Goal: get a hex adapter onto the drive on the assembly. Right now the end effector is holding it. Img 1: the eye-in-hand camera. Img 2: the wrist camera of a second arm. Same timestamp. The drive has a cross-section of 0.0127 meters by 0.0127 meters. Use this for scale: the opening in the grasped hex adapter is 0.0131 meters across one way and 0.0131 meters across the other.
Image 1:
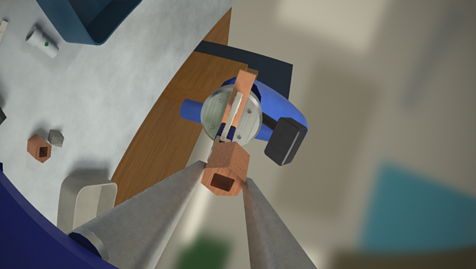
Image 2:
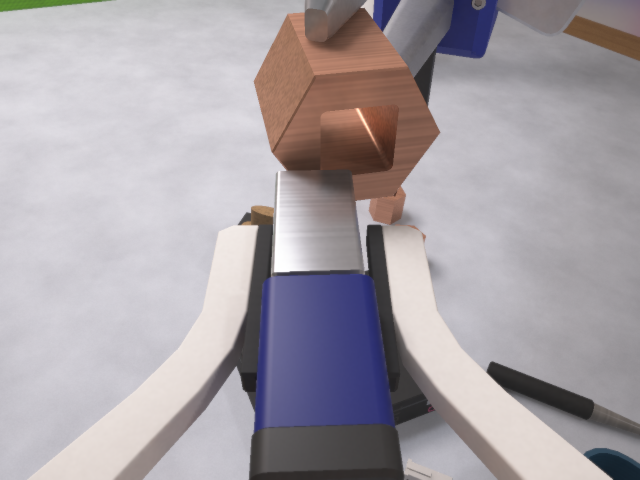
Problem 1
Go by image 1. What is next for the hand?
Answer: Tilt the hex adapter's back end 10° toward the viewer, pivoting on its leading end. Move the hex adapter 9 mm to the left and 7 mm away from the viewer. Then slide it straight on.
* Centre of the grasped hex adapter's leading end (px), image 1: (229, 156)
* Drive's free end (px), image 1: (216, 158)
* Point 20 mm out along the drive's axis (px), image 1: (210, 173)
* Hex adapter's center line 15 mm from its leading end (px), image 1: (225, 170)
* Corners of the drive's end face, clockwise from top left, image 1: (211, 150), (225, 155), (221, 166), (208, 161)
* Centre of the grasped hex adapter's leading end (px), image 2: (358, 143)
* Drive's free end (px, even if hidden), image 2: (313, 195)
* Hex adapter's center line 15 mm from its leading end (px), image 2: (338, 100)
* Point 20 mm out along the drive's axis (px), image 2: (311, 133)
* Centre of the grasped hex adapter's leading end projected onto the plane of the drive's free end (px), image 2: (360, 153)
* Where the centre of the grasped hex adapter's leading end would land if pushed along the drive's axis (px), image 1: (230, 154)
